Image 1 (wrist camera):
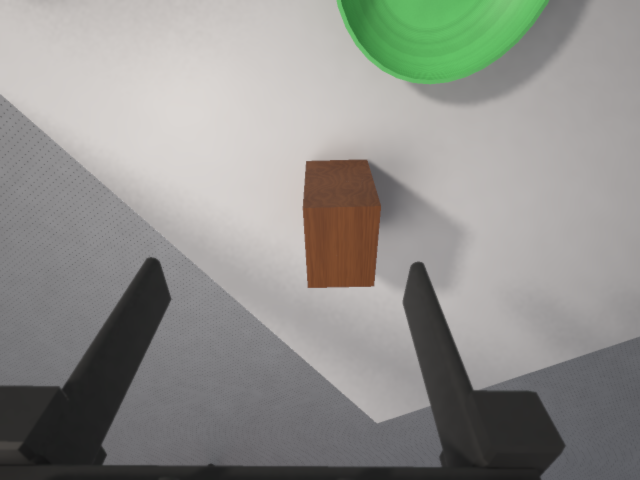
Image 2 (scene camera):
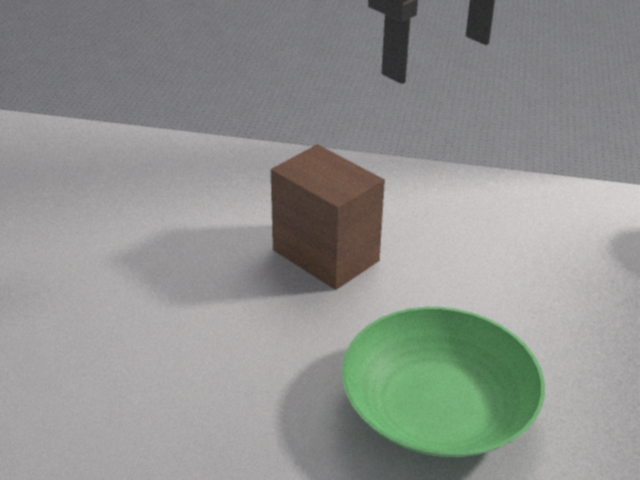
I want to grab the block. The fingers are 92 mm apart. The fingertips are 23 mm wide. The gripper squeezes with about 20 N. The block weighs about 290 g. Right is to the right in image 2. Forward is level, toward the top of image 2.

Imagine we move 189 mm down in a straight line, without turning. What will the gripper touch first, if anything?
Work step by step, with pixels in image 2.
Path of the gripper's tip: (436, 59) to (418, 250)
Height above the table: 227 mm to 38 mm
Nothing is in the way.
Answer: Nothing
